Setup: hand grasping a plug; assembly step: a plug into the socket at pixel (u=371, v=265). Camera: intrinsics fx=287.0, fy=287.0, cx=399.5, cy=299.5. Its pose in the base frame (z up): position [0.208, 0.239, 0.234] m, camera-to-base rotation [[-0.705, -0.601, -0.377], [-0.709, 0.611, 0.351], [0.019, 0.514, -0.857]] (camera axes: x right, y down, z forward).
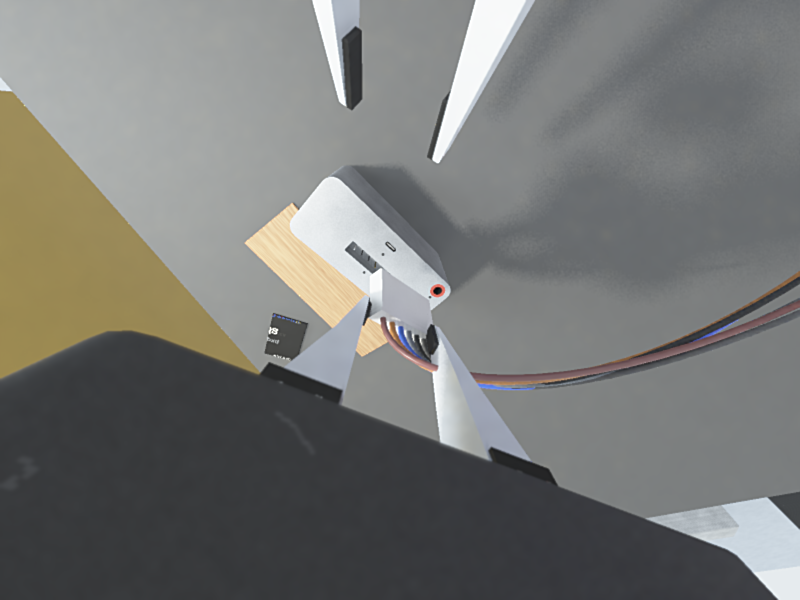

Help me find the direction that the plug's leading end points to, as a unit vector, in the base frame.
[0.29, -0.23, -0.93]
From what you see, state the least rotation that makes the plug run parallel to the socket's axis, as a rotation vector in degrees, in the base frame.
[14, 17, 0]
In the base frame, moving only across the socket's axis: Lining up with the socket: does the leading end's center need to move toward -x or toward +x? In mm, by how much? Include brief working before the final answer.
Move to the right ≈ -18.7 mm, along [-0.76, -0.65, 0.00]
Move away from the viewer ≈ 2.9 mm, along [-0.65, 0.76, 0.00]
x: -18.7 × -0.76 + 2.9 × -0.65 = 12.3 mm
Answer: 12.3 mm +x
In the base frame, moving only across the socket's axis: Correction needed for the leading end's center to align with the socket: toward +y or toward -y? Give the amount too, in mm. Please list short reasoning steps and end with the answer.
Move to the right ≈ -18.7 mm, along [-0.76, -0.65, 0.00]
Move away from the viewer ≈ 2.9 mm, along [-0.65, 0.76, 0.00]
y: -18.7 × -0.65 + 2.9 × 0.76 = 14.4 mm
Answer: 14.4 mm +y
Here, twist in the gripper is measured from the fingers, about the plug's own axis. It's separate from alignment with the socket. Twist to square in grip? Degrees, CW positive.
-25°
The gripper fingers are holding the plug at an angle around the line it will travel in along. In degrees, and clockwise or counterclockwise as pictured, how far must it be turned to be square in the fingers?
25 degrees, counterclockwise
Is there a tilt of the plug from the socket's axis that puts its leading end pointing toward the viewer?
Yes
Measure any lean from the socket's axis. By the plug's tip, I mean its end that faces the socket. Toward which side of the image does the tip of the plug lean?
Left
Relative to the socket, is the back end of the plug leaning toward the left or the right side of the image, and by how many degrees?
Toward the right side, 4 degrees
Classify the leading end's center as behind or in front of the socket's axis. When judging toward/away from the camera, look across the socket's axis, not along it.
In front
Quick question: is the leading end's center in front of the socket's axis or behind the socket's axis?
In front
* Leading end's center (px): (401, 288)
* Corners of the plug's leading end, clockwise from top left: (370, 275), (381, 267), (429, 299), (418, 306)
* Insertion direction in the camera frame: [-0.02, -0.51, 0.86]
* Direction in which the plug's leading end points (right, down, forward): [-0.06, -0.79, 0.60]
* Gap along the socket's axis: 34.8 mm
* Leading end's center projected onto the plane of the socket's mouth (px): (400, 263)
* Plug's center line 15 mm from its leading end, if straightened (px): (402, 302)
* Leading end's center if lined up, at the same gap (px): (367, 291)
